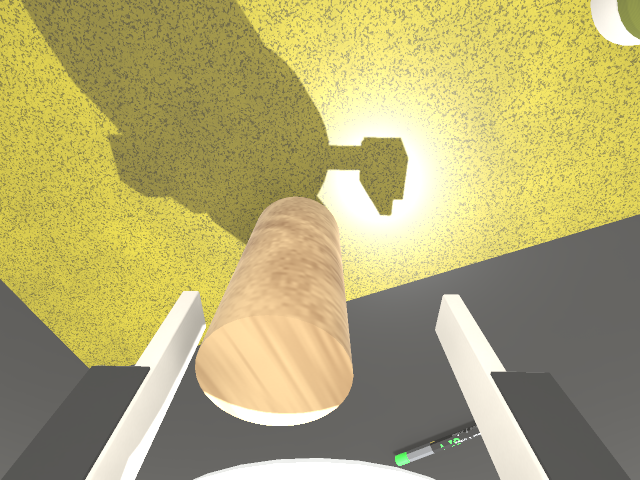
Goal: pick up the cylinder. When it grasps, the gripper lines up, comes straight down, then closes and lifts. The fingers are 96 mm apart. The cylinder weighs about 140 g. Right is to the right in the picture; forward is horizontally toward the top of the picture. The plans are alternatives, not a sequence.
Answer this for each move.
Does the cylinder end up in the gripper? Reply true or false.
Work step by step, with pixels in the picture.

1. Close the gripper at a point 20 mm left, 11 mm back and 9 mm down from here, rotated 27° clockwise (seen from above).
Open fingertips: (173, 273) and (367, 352)
Their height above the table: 67 mm
Way in: clear.
The fingers overlap it by 39 mm from their tips.
Width at the pads: 52 mm
Once gripped, the pads press on it head-on.
Weight: about 140 g
Center of mass: (289, 285), 8 mm horizontally from the middle of where it's gripped
The pads can hold that.
Answer: true

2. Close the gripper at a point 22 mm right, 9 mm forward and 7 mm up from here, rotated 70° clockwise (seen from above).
Open fingertips: (339, 186) and (406, 384)
Their height above the table: 83 mm
Way in: clear.
Between the pads: nothing. They close 4 mm to the side of it.
Answer: false

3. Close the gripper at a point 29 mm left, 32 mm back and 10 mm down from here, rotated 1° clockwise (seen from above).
Open fingertips: (162, 344) and (359, 350)
Their height above the table: 66 mm
Way in: clear.
The fingers overlap it by 40 mm from their tips.
They meet a corner or a slope.
That's too steep for friction to hold.
Answer: false

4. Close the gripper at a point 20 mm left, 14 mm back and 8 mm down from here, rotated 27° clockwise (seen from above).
Open fingertips: (173, 280) and (367, 358)
Their height above the table: 68 mm
Way in: clear.
The fingers overlap it by 37 mm from their tips.
Width at the pads: 52 mm
Once gripped, the pads press on it about 5° from head-on.
Weight: about 140 g
Center of mass: (289, 285), 11 mm horizontally from the middle of where it's gripped
The pads can hold that.
Answer: true

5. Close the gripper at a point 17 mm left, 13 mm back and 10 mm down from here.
Open fingertips: (178, 315) and (387, 317)
Their height above the table: 66 mm
Way in: clear.
The fingers overlap it by 40 mm from their tips.
Width at the pads: 52 mm
Once gripped, the pads press on it head-on.
Weight: about 140 g
Center of mass: (289, 285), 8 mm horizontally from the middle of where it's gripped
The pads can hold that.
Answer: true

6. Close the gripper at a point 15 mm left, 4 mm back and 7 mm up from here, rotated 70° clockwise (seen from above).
Open fingertips: (227, 224) and (322, 403)
Their height above the table: 83 mm
Way in: clear.
The fingers overlap it by 23 mm from their tips.
Width at the pads: 52 mm
Once gripped, the pads press on it head-on.
Weight: about 140 g
Center of mass: (289, 285), 1 mm horizontally from the middle of where it's gripped
The pads can hold that.
Answer: true
